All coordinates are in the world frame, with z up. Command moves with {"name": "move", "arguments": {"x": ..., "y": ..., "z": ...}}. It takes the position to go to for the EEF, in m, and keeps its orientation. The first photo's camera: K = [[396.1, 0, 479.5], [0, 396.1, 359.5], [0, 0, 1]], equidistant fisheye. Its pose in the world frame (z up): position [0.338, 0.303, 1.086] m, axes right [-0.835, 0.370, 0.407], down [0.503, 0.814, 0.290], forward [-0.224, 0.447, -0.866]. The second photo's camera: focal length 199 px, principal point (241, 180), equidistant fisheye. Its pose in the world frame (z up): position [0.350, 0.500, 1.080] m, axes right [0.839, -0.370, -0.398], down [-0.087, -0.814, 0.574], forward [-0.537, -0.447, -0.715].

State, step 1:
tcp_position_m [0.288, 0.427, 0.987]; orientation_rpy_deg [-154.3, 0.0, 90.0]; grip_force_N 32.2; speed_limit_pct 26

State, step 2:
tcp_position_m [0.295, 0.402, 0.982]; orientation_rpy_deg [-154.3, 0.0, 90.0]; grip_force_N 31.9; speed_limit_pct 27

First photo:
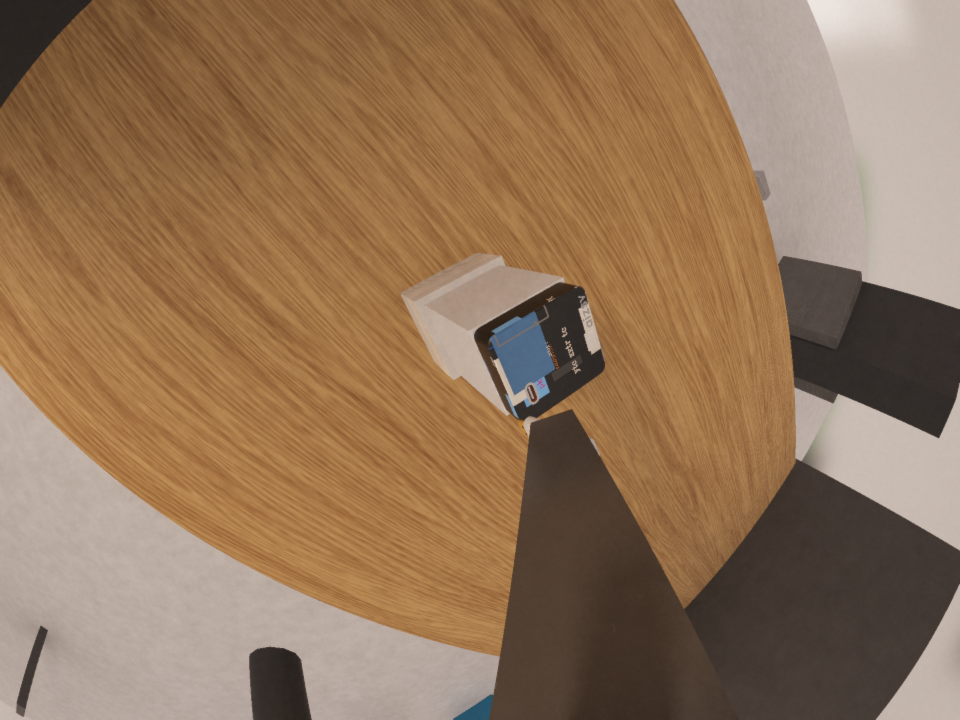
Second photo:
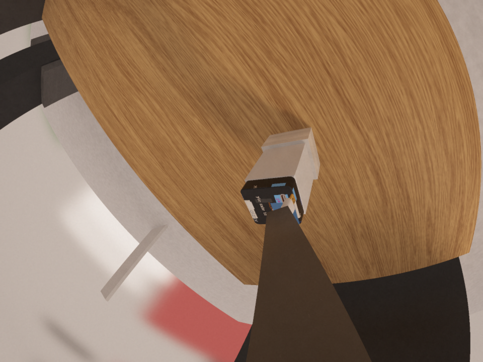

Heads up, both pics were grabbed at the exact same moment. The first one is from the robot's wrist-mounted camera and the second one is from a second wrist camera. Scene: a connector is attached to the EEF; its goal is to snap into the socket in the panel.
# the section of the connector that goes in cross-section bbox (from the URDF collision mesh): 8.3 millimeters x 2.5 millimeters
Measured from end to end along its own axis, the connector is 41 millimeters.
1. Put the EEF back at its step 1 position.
{"name": "move", "arguments": {"x": 0.288, "y": 0.427, "z": 0.987}}
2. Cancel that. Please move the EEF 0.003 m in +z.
{"name": "move", "arguments": {"x": 0.295, "y": 0.402, "z": 0.985}}
